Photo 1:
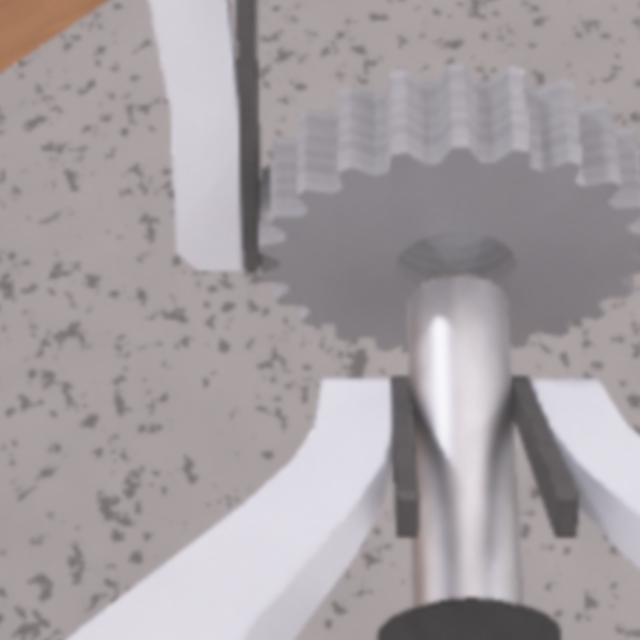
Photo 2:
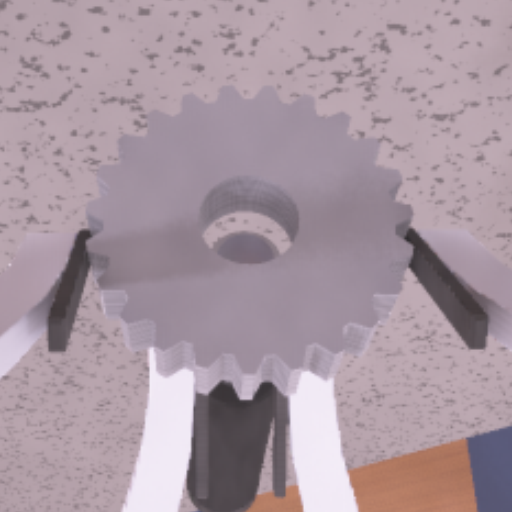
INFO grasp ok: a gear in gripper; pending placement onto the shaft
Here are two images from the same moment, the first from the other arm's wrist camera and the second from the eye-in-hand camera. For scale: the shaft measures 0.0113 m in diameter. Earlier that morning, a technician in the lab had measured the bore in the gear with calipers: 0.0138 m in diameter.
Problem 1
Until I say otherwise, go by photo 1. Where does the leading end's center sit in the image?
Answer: (455, 265)
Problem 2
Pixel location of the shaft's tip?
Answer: (457, 294)
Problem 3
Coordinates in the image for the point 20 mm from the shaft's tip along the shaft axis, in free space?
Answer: (452, 153)
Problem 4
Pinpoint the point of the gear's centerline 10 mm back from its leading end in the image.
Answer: (452, 192)
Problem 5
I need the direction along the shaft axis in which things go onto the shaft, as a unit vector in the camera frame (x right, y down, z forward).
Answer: [0.00, 0.89, -0.46]
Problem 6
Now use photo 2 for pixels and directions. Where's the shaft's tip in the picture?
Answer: (245, 259)
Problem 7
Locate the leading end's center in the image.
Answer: (245, 253)
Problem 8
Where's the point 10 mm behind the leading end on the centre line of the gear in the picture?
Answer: (248, 220)
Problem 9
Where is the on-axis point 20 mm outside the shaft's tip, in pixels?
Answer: (252, 187)
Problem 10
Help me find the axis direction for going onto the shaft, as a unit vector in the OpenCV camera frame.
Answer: [0.01, 0.47, 0.88]
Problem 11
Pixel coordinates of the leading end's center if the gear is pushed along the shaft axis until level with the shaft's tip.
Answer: (244, 263)
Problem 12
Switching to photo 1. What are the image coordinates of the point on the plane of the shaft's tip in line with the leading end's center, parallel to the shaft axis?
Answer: (456, 290)
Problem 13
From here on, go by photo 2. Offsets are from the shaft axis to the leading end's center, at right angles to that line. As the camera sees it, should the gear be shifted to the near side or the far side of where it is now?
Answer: the far side
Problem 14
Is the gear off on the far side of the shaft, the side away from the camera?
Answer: No
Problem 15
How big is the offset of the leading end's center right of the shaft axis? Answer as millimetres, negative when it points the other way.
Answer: -0.1
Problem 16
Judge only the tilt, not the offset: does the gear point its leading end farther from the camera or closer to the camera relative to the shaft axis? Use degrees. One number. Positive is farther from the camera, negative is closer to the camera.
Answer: 2
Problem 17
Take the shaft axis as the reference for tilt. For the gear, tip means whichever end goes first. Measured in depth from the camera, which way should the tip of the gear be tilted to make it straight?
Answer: Toward the camera
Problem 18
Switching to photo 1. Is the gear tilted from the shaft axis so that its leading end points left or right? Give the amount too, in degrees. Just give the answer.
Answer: 0 degrees
